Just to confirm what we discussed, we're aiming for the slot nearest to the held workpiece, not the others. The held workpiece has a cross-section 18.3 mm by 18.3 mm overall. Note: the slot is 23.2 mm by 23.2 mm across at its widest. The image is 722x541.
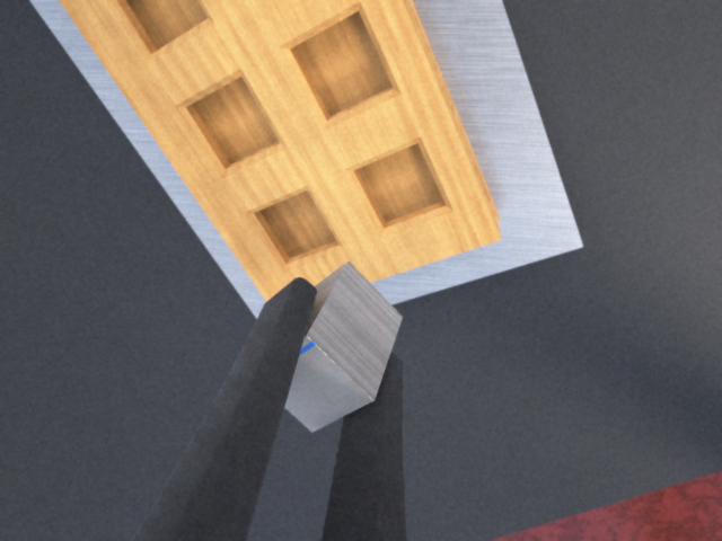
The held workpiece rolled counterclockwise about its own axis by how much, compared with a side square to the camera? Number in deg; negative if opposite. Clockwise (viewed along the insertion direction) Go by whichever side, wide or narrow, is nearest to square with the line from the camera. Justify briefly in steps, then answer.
Across its leading end, its midline runs from (322, 280) to (375, 333)
Square to the camera, that would run from (314, 290) to (383, 324)
So it's rolled about 24° clockwise
Final answer: -24
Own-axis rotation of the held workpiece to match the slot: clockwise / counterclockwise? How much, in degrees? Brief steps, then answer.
Across its leading end, its midline runs from (322, 280) to (375, 333)
Matched to the slot, that would run from (331, 275) to (365, 337)
So it's rolled about 17° counterclockwise
Final answer: Clockwise, 17 degrees
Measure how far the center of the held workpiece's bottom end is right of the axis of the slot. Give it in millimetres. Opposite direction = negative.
-3.9
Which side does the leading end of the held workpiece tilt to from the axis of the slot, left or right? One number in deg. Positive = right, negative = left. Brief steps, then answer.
Leading end at (349, 307)
20 mm back along its center line: (321, 363)
If it were straight, that would be at (330, 365)
The difference has a component of 9.1 px left
At about 4.9 px/mm, that's 9.1 / 4.9 = 1.9 mm
Its back end leans asin(1.9 / 20) = 5° that way, so its leading end points right
Final answer: 5
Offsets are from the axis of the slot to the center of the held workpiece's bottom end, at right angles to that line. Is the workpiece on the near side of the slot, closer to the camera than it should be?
No
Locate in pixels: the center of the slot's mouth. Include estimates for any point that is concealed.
(399, 190)
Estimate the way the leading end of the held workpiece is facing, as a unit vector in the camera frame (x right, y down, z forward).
[0.26, -0.51, 0.82]
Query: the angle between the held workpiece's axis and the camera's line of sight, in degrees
39 degrees
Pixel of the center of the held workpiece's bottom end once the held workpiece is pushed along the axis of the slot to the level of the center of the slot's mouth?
(383, 200)
